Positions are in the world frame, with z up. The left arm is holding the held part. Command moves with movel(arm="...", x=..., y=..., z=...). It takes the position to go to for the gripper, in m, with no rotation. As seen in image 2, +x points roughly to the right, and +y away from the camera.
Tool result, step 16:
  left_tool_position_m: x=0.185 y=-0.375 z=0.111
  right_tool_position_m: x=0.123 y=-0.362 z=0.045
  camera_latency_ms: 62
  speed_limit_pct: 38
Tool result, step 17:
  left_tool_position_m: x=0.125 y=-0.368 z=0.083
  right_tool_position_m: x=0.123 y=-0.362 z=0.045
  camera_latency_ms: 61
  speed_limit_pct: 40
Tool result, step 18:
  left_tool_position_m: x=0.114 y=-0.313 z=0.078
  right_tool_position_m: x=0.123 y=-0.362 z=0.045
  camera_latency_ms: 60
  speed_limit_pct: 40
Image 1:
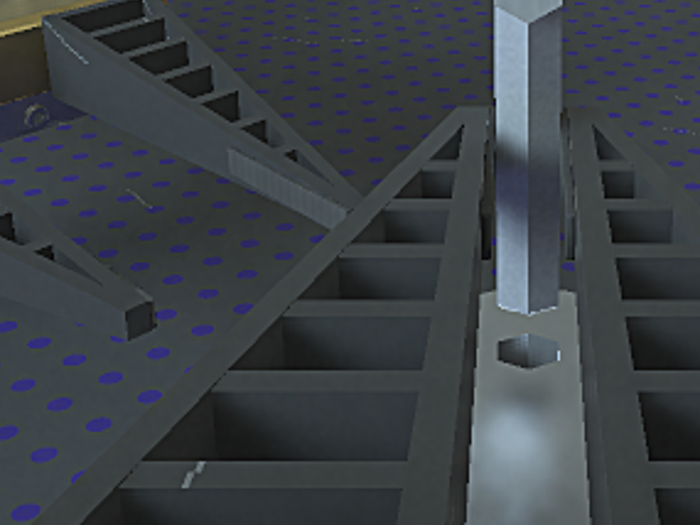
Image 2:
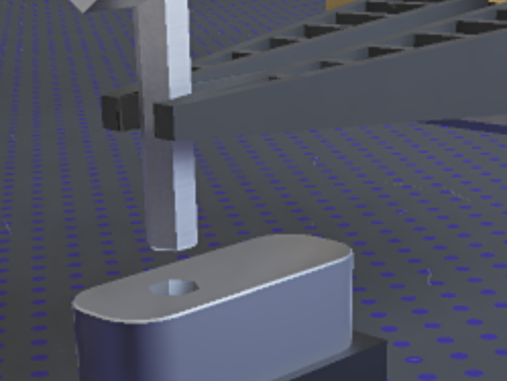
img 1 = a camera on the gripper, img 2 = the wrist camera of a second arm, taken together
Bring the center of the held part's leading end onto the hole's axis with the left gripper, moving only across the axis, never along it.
movel(arm="left", x=0.114, y=-0.313, z=0.078)

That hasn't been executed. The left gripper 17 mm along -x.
movel(arm="left", x=0.097, y=-0.313, z=0.078)

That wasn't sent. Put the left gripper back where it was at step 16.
movel(arm="left", x=0.185, y=-0.375, z=0.111)
